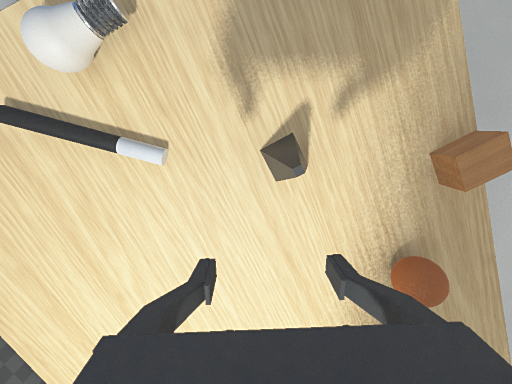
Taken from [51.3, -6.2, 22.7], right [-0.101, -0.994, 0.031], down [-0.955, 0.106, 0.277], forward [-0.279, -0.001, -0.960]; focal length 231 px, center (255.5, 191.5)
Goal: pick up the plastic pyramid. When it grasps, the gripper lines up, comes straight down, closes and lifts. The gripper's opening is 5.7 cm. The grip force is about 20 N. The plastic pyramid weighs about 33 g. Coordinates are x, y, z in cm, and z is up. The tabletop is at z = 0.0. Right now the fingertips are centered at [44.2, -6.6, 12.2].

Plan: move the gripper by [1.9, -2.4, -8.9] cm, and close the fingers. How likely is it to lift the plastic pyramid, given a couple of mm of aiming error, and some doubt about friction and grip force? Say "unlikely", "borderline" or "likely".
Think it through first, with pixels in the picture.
Open fingertips: [254, 184] and [319, 182]
Their height above the table: 3.4 cm
Way in: clear.
The fingers overlap it by 0.6 cm from their tips.
They only catch its edge, so the first finger pushes it aside.
Answer: unlikely

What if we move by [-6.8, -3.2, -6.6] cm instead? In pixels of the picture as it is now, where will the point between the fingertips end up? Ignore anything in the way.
[307, 285]

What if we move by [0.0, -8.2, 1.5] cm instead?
[451, 264]
